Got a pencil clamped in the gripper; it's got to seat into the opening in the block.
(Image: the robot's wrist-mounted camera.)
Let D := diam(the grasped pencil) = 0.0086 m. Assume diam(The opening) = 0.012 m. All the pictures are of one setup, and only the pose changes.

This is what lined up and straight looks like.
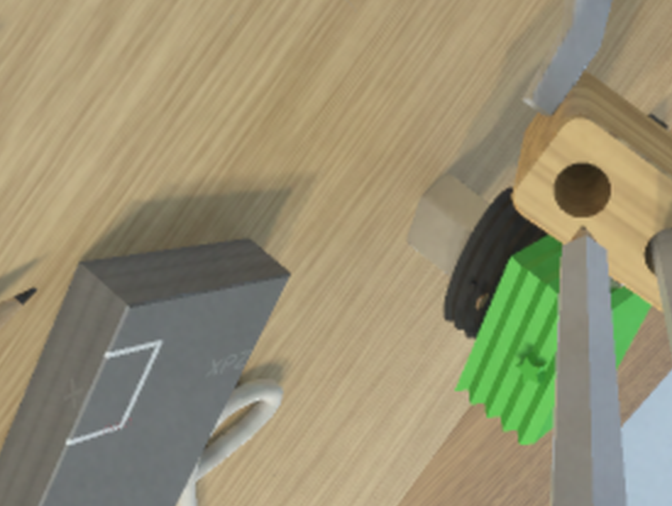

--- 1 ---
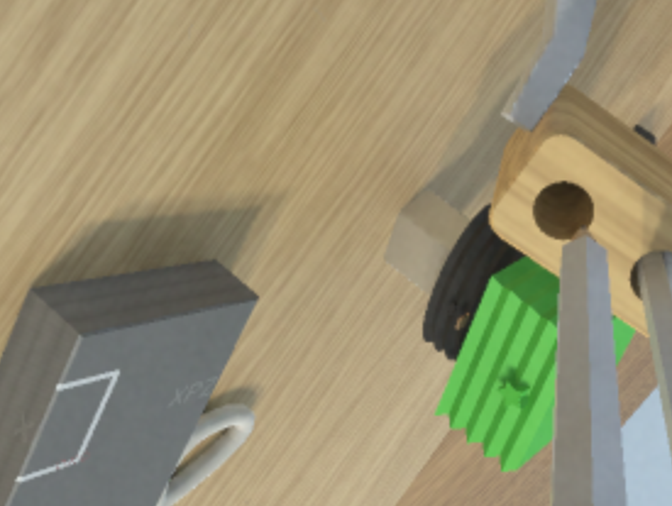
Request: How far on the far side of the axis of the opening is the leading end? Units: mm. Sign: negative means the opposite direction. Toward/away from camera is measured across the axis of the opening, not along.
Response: -0.2

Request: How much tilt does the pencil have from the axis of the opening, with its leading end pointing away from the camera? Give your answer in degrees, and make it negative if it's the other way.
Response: -0.4
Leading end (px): [582, 227]
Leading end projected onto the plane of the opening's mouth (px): [581, 209]
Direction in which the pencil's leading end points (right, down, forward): [-0.03, -0.35, 0.94]
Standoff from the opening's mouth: 11.3 mm

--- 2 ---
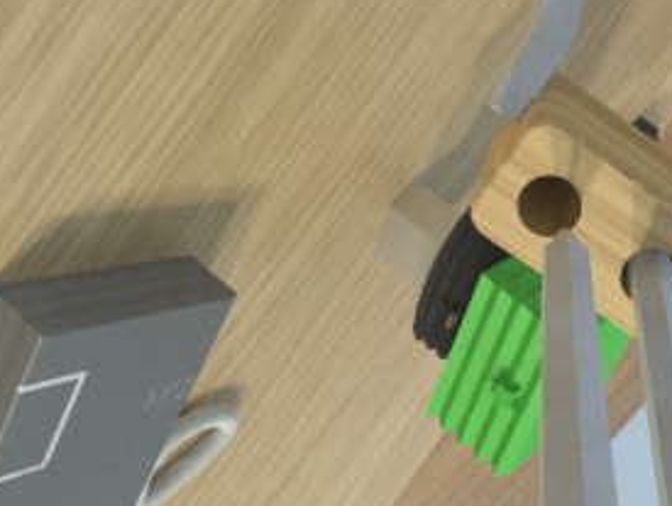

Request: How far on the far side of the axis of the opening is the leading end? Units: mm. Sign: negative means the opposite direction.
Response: +3.7
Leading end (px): [563, 227]
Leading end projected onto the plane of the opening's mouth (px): [563, 226]
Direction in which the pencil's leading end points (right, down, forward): [-0.06, -0.35, 0.94]
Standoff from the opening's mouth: 0.6 mm

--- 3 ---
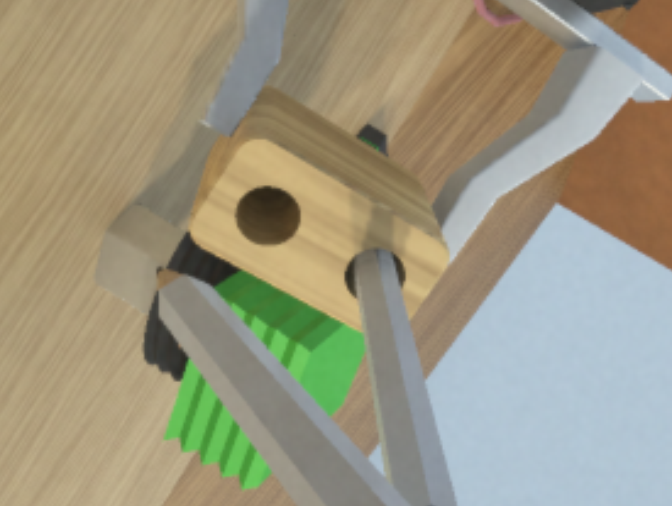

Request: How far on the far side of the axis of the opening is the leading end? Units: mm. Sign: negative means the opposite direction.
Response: +5.2

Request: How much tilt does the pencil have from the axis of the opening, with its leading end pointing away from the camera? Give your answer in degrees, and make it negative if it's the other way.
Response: +5.8
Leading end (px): [159, 269]
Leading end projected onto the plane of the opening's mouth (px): [174, 225]
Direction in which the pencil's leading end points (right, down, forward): [-0.57, -0.28, 0.77]
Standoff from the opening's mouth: 24.1 mm

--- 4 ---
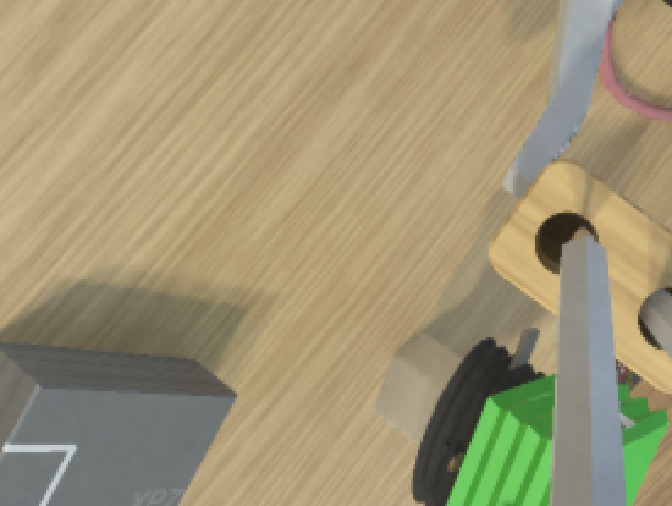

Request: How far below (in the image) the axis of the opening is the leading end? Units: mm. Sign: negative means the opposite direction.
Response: -3.0

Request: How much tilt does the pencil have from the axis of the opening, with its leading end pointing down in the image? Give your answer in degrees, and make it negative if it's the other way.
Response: -17.4
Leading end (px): [582, 227]
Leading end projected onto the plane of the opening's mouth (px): [582, 227]
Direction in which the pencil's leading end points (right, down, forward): [-0.03, -0.35, 0.94]

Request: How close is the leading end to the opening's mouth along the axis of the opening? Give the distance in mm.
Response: Can't tell exactly when looking along the axis: about 0 to 17 mm. A side view would settle it.

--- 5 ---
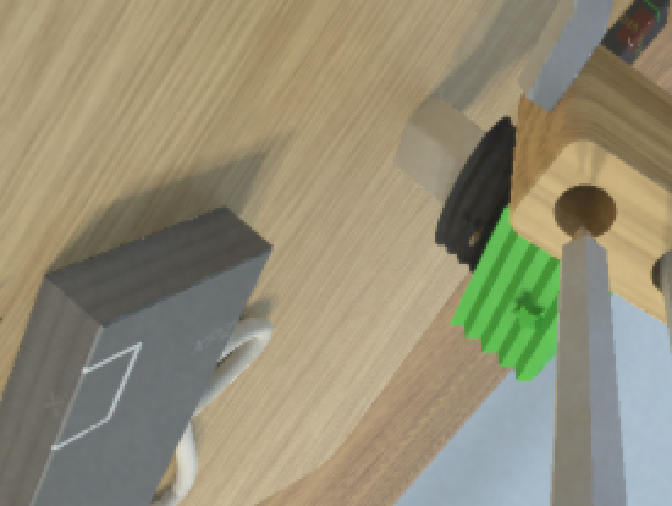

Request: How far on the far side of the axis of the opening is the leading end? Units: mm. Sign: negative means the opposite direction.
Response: -0.3

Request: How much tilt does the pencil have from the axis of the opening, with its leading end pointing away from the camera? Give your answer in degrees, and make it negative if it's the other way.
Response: +12.6
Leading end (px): [582, 227]
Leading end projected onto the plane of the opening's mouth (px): [582, 211]
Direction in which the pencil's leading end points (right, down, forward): [-0.03, -0.35, 0.94]
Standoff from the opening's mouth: 6.1 mm

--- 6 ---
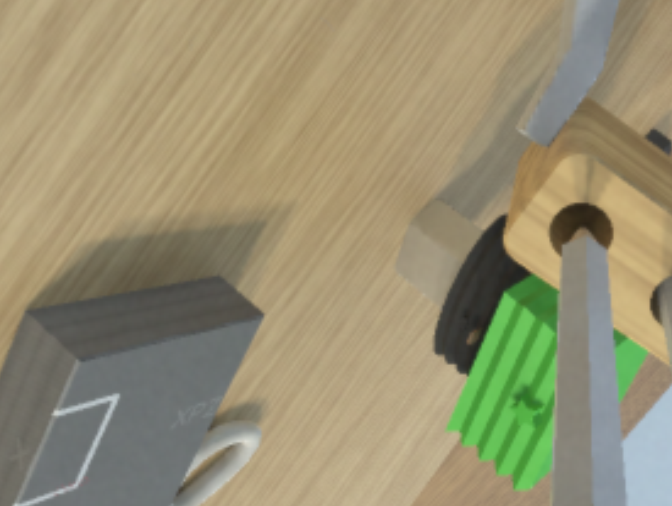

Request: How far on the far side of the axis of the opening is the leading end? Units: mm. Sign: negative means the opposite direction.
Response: -1.3

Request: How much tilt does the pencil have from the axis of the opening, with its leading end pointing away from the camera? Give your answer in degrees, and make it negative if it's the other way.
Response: 0.0
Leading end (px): [582, 227]
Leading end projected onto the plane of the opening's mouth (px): [582, 226]
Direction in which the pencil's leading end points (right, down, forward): [-0.03, -0.35, 0.94]
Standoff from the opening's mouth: 0.8 mm

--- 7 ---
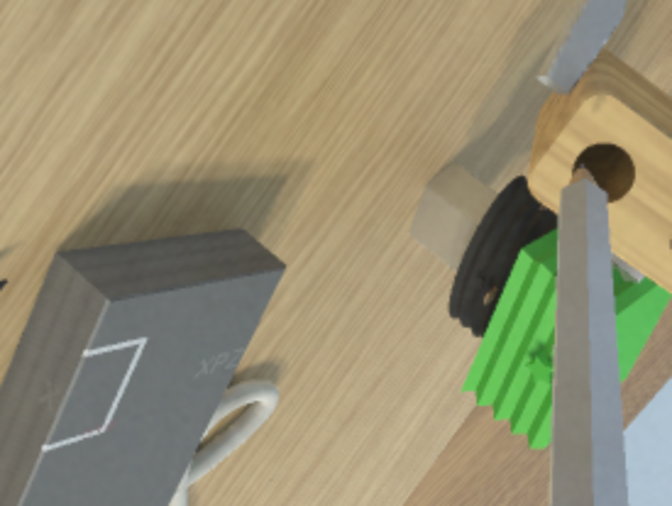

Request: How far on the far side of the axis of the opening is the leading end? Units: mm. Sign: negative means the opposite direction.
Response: -3.9

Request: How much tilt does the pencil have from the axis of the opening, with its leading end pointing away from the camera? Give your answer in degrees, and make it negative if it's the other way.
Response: -5.8
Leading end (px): [582, 166]
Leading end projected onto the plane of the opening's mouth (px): [581, 154]
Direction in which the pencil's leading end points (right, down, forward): [-0.03, -0.44, 0.90]
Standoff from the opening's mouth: 8.3 mm
